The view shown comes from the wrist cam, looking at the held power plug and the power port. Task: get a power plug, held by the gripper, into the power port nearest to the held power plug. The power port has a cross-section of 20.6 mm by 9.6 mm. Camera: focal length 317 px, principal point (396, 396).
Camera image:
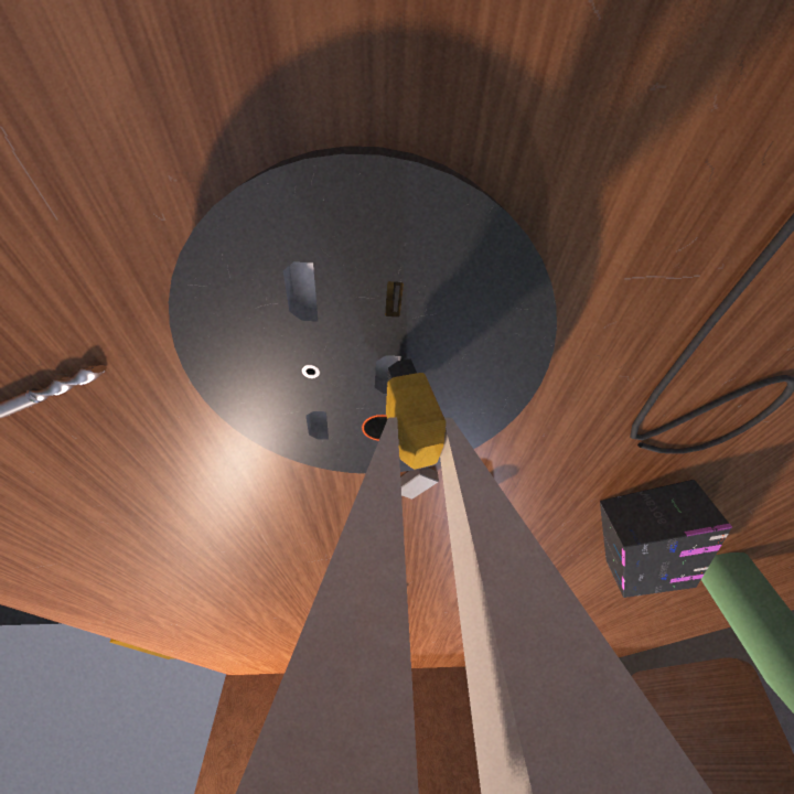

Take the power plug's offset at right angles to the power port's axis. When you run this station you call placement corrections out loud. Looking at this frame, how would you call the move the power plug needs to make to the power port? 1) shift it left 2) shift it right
1
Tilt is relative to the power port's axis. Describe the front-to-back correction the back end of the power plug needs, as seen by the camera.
Leaning toward the camera
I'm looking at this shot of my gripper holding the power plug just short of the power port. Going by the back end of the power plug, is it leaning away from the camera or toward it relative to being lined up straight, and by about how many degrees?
Away from the camera, 10°
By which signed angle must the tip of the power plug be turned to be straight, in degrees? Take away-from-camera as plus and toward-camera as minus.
+10°
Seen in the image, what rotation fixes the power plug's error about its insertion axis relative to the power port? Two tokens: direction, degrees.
clockwise 3
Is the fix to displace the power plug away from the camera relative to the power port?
Yes
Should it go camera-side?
No.
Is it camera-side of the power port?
Yes.
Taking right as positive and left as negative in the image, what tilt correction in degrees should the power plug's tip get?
14°
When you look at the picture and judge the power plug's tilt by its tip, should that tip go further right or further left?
The tip should go further right.
